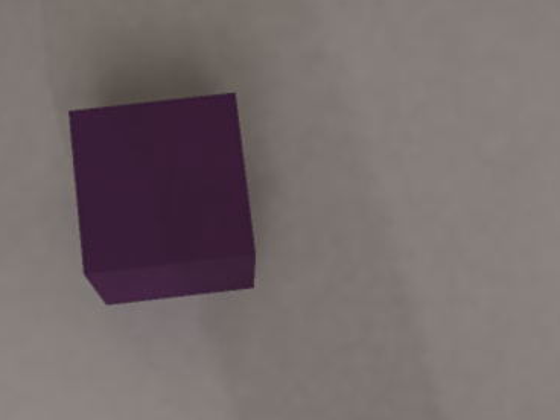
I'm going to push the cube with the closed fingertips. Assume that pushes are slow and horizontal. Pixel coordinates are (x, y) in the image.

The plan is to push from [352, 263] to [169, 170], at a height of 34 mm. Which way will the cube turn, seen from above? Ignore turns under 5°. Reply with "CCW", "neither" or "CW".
CCW
